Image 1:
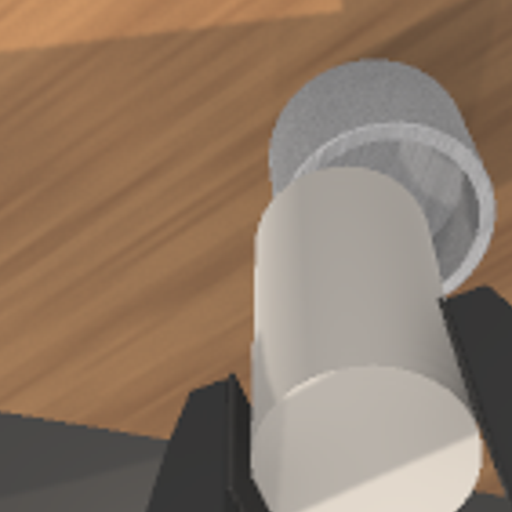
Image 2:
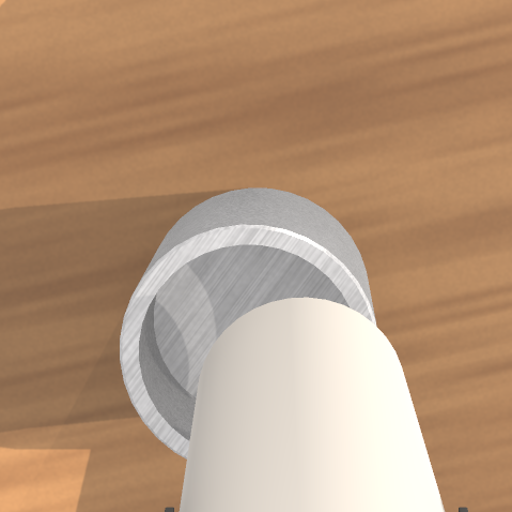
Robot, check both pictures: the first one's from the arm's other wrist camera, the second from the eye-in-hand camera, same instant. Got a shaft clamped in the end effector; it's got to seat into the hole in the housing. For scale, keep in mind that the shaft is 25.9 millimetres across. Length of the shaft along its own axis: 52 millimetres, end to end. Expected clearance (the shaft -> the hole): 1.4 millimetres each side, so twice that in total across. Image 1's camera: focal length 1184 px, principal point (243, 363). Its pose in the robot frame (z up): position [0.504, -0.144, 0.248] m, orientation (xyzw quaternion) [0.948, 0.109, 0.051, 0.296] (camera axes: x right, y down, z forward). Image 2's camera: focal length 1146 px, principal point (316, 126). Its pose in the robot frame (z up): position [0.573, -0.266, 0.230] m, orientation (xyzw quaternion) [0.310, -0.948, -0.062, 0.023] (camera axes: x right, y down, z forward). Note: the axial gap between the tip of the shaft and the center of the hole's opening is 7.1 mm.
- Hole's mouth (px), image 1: (386, 225)
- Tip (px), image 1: (342, 246)
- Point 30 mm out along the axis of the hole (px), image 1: (416, 332)
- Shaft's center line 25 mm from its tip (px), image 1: (352, 335)
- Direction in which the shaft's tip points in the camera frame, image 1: [0.02, -0.55, 0.84]
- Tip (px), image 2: (301, 397)
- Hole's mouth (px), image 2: (249, 352)
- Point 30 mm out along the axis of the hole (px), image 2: (234, 448)
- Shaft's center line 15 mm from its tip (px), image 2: (305, 453)
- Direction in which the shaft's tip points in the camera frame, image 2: [-0.04, -0.18, 0.98]
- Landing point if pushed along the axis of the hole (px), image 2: (302, 377)
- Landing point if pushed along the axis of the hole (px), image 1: (337, 223)
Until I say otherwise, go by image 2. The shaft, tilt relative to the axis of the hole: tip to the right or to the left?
Left
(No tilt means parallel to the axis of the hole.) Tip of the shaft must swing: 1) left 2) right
2
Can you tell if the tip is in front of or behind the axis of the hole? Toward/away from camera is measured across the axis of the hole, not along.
Behind
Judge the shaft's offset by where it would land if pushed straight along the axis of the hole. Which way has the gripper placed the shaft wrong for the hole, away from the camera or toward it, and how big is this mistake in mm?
Away from the camera, 2.7 mm.
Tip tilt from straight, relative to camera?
3° toward the camera.
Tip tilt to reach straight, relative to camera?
3° away from the camera.
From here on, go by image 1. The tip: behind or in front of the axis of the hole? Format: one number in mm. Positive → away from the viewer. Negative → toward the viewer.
-2.4
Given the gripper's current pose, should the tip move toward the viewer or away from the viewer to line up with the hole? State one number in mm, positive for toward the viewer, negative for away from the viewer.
-2.4
